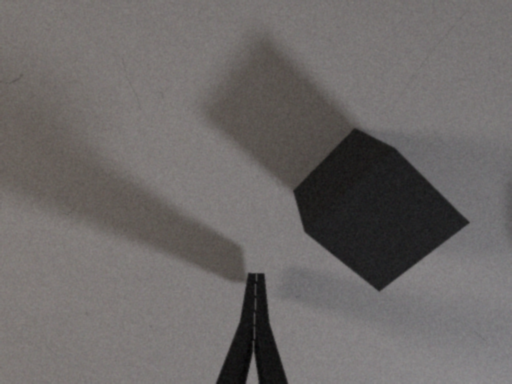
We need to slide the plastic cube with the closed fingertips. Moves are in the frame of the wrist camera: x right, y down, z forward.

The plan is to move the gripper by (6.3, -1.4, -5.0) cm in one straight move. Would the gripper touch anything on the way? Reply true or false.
true

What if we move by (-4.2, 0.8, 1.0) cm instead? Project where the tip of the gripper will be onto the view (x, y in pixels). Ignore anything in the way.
(179, 296)

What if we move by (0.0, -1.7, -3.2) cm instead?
(255, 273)

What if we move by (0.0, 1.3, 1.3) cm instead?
(255, 304)

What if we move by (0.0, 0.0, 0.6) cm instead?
(255, 284)
